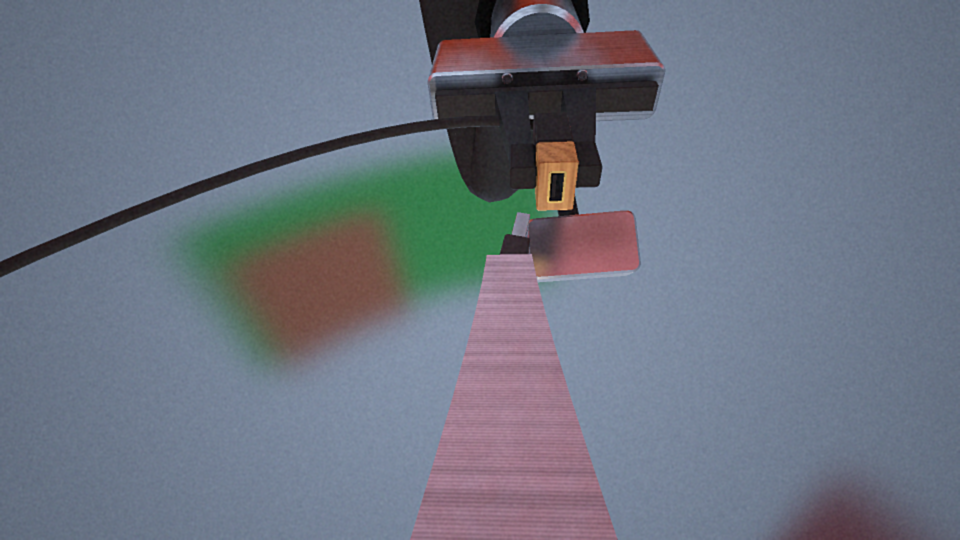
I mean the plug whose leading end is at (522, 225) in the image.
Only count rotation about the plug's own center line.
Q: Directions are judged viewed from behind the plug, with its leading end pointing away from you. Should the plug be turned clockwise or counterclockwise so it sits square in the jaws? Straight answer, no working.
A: counterclockwise
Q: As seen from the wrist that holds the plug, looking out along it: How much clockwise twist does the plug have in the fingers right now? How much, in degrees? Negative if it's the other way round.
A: +4
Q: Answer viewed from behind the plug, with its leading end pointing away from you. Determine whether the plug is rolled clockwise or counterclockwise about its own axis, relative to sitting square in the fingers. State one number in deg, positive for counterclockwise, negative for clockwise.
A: -4
